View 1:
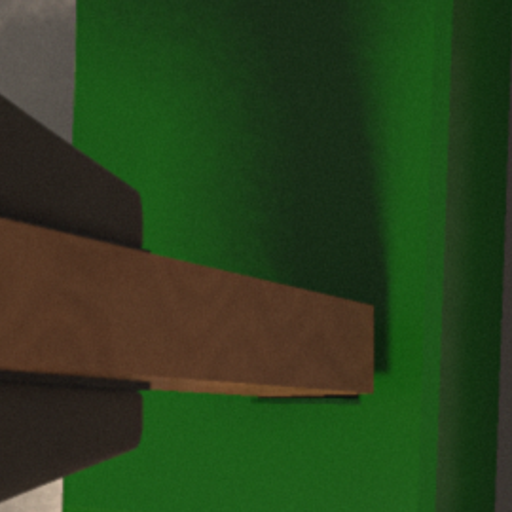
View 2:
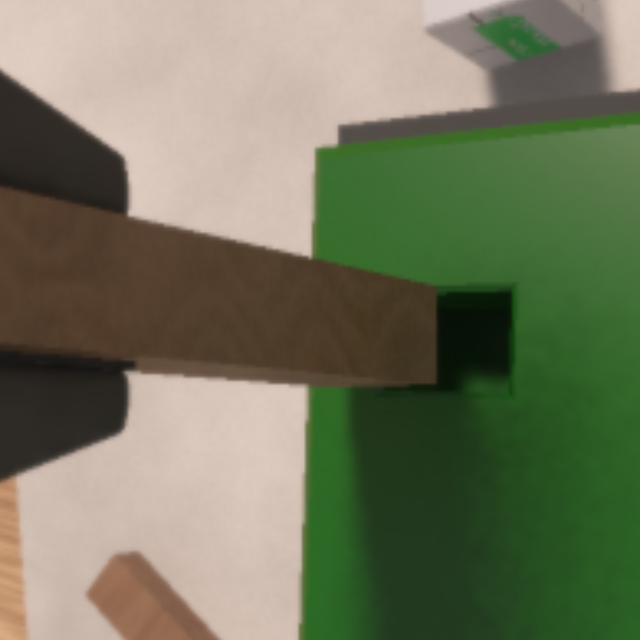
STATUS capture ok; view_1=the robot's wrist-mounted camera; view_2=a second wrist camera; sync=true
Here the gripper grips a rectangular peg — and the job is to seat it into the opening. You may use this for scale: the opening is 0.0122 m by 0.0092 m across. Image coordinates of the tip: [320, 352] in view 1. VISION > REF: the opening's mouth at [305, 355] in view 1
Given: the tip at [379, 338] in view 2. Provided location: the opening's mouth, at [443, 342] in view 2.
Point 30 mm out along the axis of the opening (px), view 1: [142, 333]
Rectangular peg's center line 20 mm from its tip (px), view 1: [225, 339]
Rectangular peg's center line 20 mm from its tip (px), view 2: [260, 321]
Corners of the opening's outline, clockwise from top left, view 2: [383, 294], [510, 290], [506, 392], [380, 390]
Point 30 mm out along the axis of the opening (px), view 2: [287, 318]
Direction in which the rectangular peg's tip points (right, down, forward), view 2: [0.64, 0.01, 0.77]
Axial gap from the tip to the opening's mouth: 4.7 mm
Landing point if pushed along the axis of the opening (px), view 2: [400, 341]
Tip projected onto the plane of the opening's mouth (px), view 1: [341, 355]
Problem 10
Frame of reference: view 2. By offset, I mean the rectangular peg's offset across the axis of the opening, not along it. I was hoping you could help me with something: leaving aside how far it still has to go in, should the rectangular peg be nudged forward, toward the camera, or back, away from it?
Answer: forward
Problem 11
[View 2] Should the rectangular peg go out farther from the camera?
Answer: No
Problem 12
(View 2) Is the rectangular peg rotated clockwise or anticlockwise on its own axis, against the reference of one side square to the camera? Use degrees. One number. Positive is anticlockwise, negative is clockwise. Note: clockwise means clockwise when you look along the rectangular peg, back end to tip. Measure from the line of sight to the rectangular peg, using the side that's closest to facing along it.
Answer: 10
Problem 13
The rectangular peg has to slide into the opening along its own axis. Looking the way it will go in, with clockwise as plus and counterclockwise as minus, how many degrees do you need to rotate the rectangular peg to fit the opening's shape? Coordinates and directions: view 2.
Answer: +2°
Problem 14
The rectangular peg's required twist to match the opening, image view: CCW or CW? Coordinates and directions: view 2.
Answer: CW
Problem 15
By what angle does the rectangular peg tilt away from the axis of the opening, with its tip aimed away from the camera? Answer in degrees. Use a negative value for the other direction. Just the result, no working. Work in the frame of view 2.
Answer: -3
